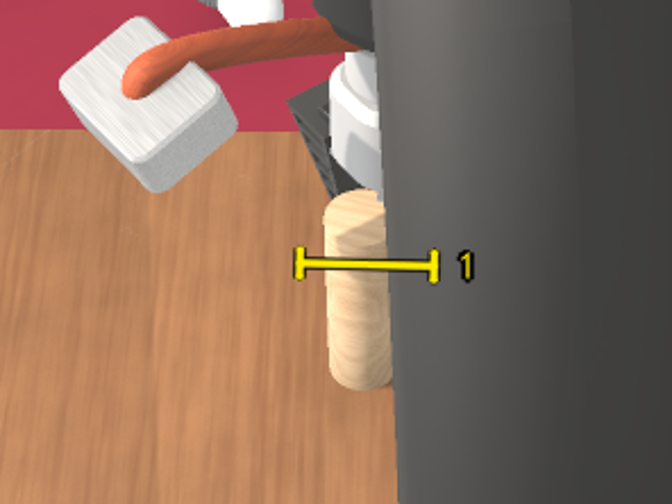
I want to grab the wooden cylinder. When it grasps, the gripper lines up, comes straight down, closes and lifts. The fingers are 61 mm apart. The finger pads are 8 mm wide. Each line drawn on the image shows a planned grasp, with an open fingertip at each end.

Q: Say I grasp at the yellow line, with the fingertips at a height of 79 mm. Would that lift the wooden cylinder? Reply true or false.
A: true
